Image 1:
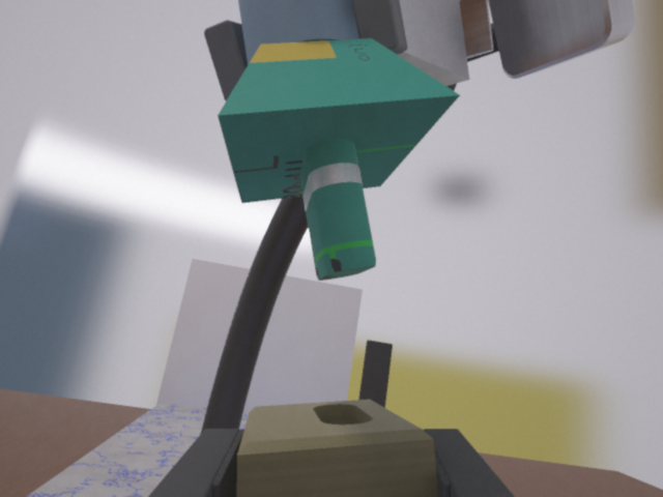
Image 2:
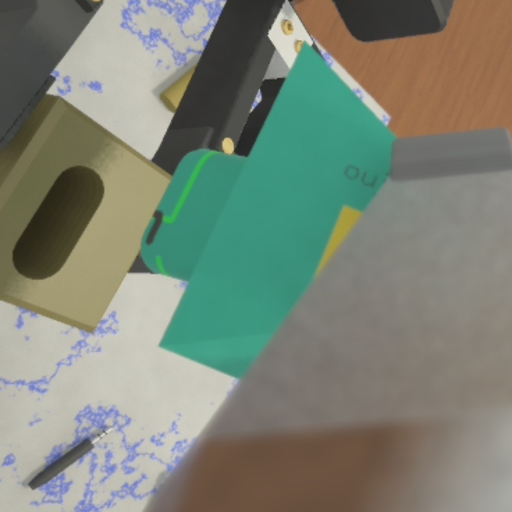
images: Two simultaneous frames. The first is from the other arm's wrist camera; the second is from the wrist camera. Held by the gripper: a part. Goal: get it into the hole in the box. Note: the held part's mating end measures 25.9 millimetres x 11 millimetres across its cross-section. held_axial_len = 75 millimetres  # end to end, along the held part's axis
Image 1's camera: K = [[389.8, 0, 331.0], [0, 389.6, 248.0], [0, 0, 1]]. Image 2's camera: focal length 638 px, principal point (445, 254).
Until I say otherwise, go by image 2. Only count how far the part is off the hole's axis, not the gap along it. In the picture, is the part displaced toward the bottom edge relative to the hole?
No

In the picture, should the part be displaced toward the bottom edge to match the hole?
Yes

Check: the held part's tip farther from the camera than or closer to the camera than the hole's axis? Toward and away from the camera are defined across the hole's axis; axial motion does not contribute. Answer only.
Farther

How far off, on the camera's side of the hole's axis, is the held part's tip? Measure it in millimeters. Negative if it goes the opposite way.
-1

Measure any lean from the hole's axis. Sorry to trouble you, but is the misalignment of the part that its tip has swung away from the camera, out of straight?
No

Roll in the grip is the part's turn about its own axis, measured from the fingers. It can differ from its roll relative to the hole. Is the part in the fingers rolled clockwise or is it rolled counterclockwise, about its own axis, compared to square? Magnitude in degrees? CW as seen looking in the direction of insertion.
Counterclockwise, 32 degrees

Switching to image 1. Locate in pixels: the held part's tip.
(344, 274)

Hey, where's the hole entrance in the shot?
(340, 413)

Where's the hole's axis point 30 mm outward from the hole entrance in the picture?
(335, 284)

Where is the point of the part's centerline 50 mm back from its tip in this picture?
(309, 71)

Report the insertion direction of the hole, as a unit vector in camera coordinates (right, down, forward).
[0.04, 0.97, -0.23]

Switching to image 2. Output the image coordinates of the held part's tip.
(178, 209)

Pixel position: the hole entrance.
(60, 222)

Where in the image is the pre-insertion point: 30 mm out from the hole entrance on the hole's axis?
(152, 253)

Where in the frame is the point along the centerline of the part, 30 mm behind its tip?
(313, 242)

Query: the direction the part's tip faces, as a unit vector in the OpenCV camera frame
[-0.93, -0.21, 0.31]

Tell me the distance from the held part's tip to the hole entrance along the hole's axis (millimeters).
31 mm

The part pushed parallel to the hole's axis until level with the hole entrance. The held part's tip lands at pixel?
(82, 181)

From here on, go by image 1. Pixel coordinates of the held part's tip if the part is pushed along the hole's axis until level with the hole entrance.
(351, 420)

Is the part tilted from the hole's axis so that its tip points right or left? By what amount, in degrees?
Right, 7 degrees

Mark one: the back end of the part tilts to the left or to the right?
left
